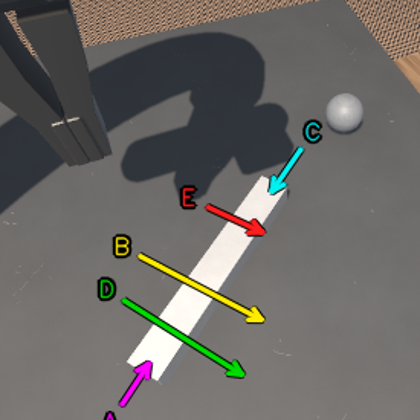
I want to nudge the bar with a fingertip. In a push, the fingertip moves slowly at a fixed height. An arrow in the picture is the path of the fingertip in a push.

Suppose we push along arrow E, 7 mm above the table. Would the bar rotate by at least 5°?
Yes
